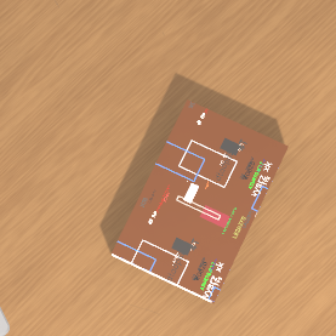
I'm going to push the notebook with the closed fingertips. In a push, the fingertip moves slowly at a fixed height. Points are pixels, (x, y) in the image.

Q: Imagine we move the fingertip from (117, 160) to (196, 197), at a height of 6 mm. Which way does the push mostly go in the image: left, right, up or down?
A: right

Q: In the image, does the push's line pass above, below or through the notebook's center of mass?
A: Through it

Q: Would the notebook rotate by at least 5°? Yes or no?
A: No
